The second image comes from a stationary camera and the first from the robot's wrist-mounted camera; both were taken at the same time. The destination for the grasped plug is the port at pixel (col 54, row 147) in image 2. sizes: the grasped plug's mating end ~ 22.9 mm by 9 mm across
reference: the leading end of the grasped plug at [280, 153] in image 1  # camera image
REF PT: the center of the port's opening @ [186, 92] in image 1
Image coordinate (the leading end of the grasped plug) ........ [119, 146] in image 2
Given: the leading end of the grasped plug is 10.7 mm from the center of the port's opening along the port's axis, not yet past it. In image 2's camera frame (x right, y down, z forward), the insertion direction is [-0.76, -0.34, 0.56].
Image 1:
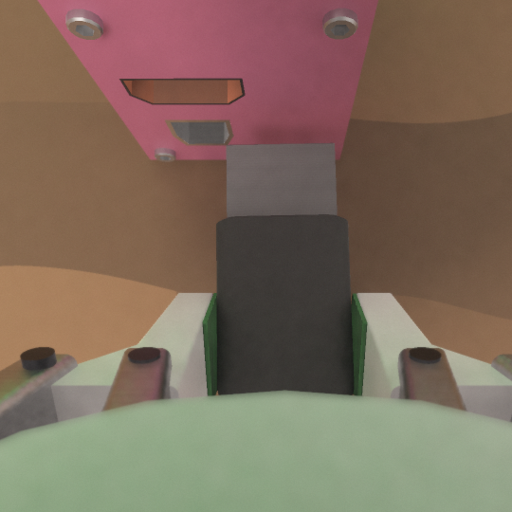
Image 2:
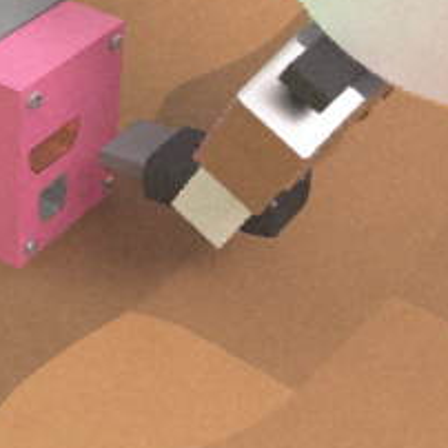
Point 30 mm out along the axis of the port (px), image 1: [184, 234]
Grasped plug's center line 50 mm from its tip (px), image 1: [285, 381]
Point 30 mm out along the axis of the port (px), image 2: [137, 184]
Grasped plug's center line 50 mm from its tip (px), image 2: [266, 193]
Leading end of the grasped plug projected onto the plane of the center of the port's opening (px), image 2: [90, 134]
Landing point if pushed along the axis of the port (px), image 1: [280, 105]
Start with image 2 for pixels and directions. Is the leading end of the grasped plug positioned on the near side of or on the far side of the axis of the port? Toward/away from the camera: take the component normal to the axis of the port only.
Far side
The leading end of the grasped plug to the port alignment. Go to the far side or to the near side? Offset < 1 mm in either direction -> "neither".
Near side
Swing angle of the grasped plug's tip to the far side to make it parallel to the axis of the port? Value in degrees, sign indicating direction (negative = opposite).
-2
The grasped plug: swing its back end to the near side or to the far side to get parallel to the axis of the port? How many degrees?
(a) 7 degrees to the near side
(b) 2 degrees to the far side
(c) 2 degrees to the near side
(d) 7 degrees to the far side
b
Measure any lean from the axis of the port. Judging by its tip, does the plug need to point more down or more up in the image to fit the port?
up
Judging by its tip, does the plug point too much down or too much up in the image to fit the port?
down
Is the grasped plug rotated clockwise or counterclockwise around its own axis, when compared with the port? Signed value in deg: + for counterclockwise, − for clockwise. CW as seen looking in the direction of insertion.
-1
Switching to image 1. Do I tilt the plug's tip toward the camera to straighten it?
Yes.
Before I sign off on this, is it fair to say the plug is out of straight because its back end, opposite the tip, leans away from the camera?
No
